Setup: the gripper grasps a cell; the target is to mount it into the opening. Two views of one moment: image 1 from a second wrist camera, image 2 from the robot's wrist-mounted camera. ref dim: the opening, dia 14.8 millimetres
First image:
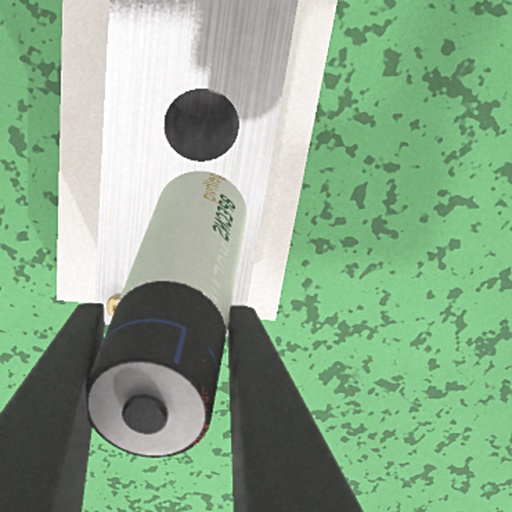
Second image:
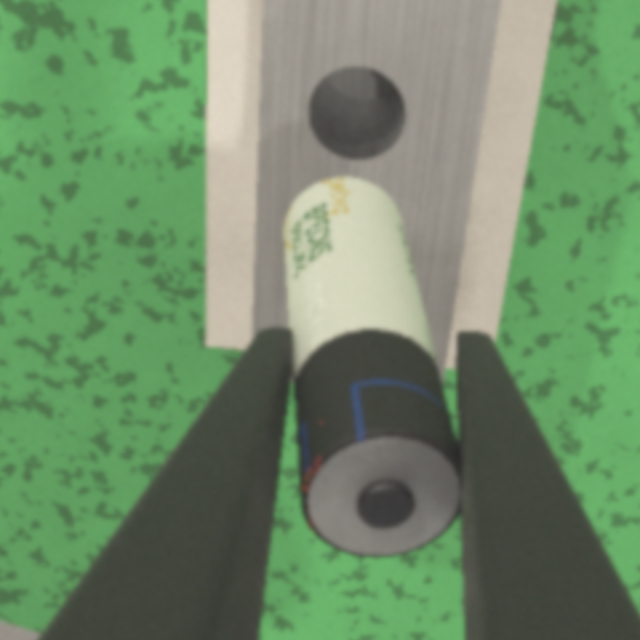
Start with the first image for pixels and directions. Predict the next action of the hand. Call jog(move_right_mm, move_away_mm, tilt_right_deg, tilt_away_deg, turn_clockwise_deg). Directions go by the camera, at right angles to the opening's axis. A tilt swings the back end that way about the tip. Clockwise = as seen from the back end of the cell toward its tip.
jog(0.0, 0.0, 7, 0, 0)
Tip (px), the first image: [201, 212]
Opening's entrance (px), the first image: [201, 125]
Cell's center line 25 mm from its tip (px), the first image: [179, 293]
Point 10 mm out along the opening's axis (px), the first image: [201, 144]
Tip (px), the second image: [343, 230]
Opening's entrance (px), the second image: [356, 114]
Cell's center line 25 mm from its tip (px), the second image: [360, 340]
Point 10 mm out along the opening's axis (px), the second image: [353, 140]
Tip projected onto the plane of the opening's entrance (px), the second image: [357, 114]
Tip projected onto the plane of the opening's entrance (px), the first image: [201, 126]
